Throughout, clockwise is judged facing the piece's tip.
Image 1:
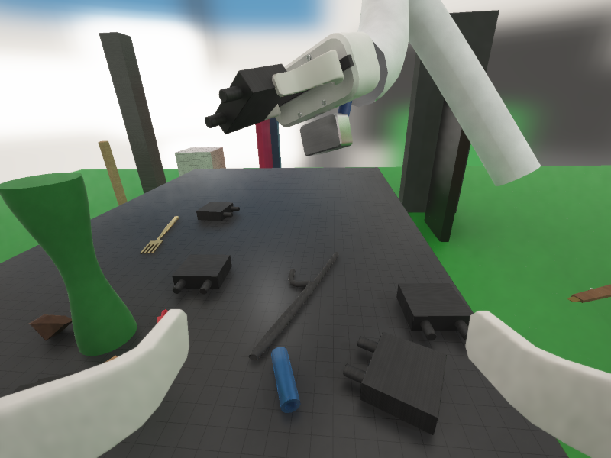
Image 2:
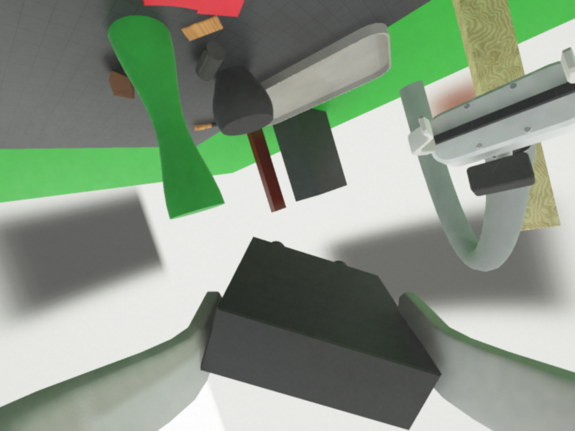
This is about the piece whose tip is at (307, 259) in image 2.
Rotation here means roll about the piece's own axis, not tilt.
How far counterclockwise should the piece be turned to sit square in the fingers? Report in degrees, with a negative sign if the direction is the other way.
-17
